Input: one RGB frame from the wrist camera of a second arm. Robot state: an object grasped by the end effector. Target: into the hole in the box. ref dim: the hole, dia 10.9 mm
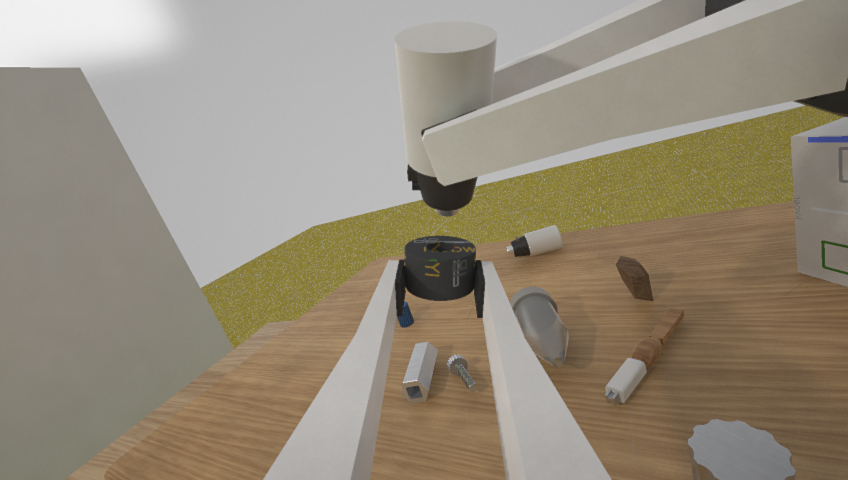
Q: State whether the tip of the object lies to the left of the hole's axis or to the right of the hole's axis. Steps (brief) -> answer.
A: Tip at (447, 208), hole at (440, 246)
Gap along the axis ≈ 15.2 mm
Pushed straight in, it lands at (446, 246)
Its miss has a component of 6.4 px to the right
Scale that way ≈ 2.6 px/mm
Offset = 6.4 / 2.6 = 2.5 mm
=> Right
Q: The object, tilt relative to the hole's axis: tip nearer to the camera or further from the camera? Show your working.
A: If it were straight, the object would be seen about 76° from end-on
It's seen about 51° from end-on
Its tail end leans 76 - 51 = 25° nearer to the camera, so its tip points further from the camera
=> Further
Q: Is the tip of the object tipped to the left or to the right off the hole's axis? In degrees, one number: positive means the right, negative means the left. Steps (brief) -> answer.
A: Tip at (447, 208)
50 mm back along its center line: (445, 68)
If it were straight, that would be at (449, 59)
The difference has a component of 4.2 px to the left
At about 3.32 px/mm, that's 4.2 / 3.32 = 1.3 mm
Its tail end leans asin(1.3 / 50) = 1° that way, so its tip points to the right
=> 1
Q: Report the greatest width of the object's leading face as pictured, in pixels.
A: 24
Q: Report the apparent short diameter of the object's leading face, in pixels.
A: 15
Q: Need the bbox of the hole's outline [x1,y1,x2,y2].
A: [426, 242, 454, 251]
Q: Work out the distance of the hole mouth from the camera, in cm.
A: 14.3 cm
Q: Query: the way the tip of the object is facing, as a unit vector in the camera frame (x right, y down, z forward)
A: [0.05, 0.72, 0.70]
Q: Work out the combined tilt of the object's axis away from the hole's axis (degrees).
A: 25
